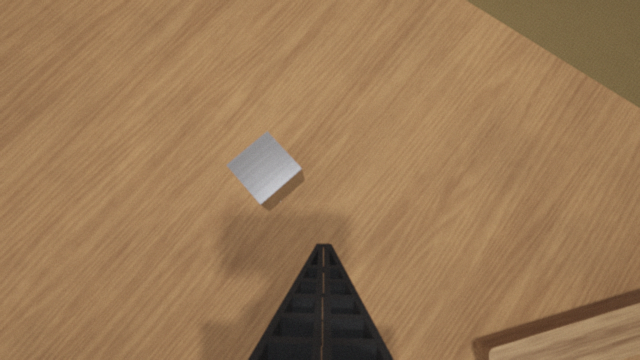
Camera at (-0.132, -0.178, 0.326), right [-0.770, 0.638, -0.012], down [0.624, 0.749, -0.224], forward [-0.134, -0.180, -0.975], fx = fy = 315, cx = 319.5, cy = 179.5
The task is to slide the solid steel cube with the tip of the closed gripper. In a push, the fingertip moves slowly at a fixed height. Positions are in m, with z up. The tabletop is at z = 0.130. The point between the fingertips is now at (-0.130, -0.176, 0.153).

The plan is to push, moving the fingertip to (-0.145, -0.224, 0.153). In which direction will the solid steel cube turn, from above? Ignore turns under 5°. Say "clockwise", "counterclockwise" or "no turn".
counterclockwise

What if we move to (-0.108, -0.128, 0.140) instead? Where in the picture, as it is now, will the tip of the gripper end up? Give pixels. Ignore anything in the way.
(348, 354)

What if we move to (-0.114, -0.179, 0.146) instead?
(296, 271)

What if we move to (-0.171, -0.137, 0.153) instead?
(429, 264)
